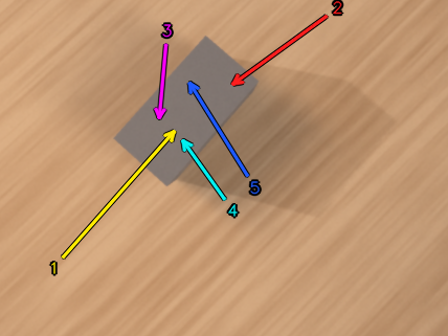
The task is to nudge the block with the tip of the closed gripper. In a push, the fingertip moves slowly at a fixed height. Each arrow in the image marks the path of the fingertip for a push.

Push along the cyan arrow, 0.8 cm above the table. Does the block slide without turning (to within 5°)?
No.

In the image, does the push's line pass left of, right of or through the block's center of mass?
Left of it

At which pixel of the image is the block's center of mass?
[189, 112]
